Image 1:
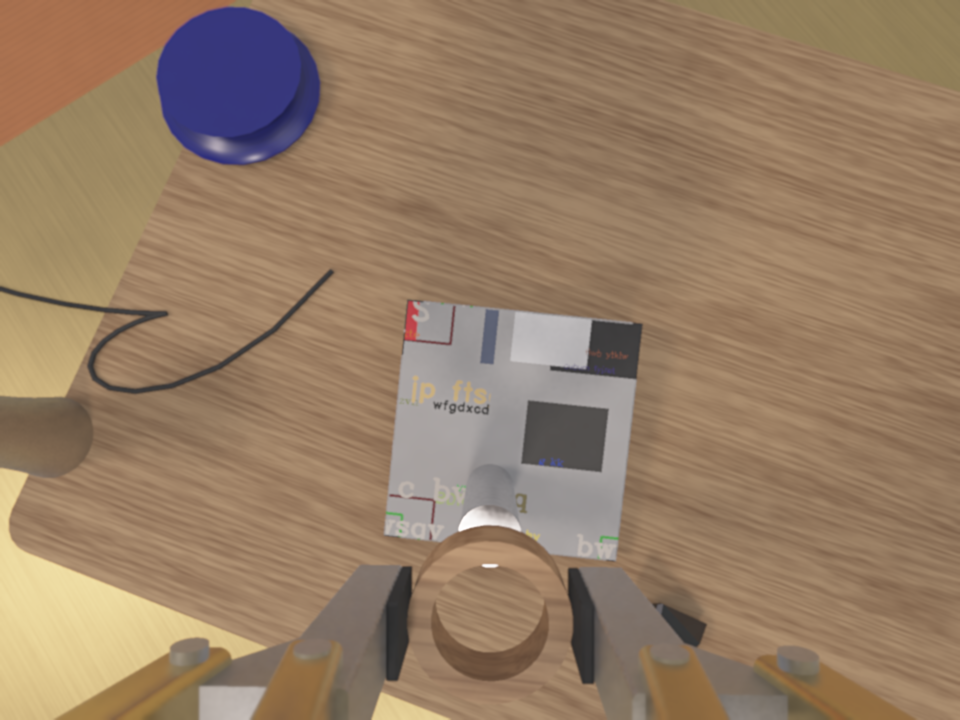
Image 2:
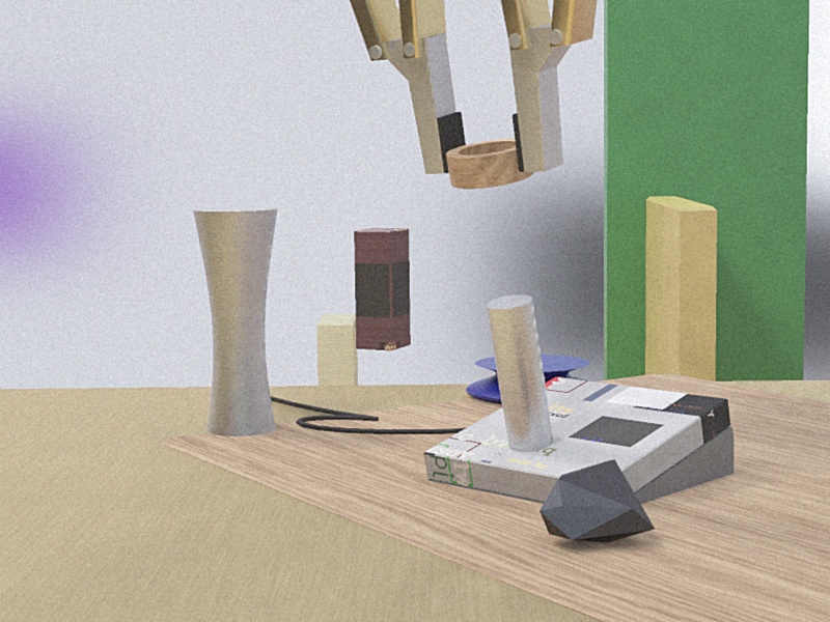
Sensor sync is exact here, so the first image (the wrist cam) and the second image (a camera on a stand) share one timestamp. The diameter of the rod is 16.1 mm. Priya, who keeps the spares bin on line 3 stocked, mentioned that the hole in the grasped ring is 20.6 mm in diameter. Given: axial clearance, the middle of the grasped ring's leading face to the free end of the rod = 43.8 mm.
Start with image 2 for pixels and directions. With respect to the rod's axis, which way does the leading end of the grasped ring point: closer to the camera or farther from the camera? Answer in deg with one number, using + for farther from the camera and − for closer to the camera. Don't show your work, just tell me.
0
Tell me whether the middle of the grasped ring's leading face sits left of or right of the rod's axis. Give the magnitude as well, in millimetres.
1 mm right
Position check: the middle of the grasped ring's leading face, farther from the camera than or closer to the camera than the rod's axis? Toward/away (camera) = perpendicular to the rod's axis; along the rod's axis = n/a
farther
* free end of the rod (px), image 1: (489, 535)
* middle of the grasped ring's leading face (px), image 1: (489, 598)
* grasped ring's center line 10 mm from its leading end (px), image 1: (489, 621)
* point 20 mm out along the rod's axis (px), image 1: (489, 562)
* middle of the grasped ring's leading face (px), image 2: (492, 178)
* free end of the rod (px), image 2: (509, 301)
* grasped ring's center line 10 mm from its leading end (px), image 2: (488, 150)
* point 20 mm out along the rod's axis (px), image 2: (500, 246)
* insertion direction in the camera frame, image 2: [0.16, 0.95, 0.27]
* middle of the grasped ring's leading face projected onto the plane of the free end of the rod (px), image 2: (511, 300)
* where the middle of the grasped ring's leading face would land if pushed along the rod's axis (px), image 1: (489, 530)
